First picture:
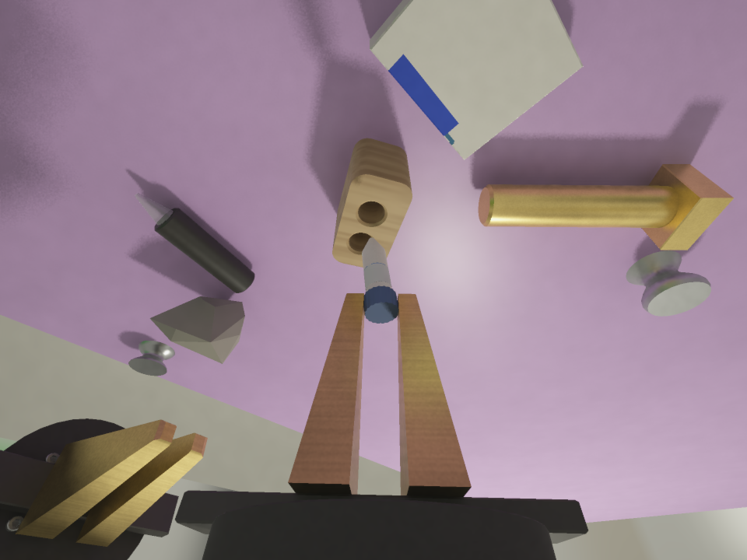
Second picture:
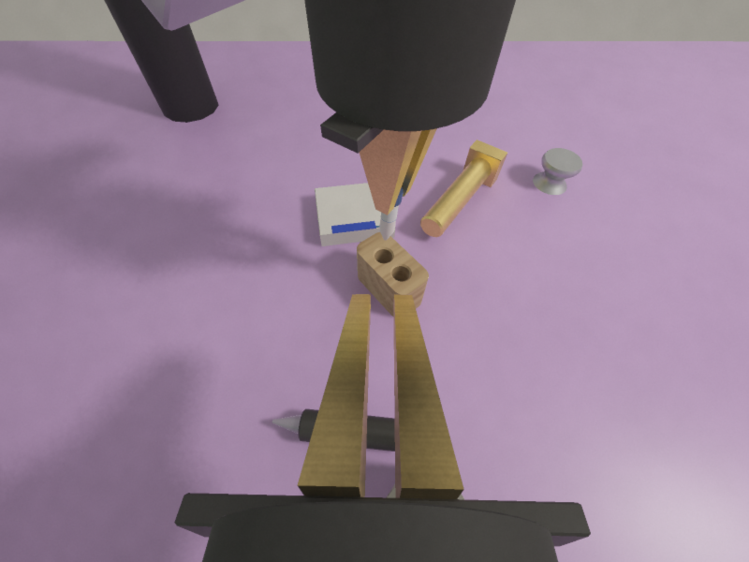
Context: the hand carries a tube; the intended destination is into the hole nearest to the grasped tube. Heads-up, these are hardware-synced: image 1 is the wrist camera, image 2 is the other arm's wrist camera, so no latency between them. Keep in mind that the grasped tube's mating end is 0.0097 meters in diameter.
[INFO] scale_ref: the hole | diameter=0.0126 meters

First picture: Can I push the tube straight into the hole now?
Not yet. Swing the tube's tail end 5° left, pivoting on its leading end. Then guide it straight in.
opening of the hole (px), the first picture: (371, 214)
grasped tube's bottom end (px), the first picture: (371, 239)
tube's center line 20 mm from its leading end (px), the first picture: (376, 272)
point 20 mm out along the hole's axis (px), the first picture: (371, 242)
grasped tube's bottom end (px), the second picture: (385, 238)
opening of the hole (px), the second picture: (383, 255)
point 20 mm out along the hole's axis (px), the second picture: (384, 236)
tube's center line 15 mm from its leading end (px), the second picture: (387, 222)
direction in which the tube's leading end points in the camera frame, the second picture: [-0.08, 0.60, 0.80]
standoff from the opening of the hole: 17.9 mm
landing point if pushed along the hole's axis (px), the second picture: (384, 255)
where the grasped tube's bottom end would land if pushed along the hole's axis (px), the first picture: (371, 214)
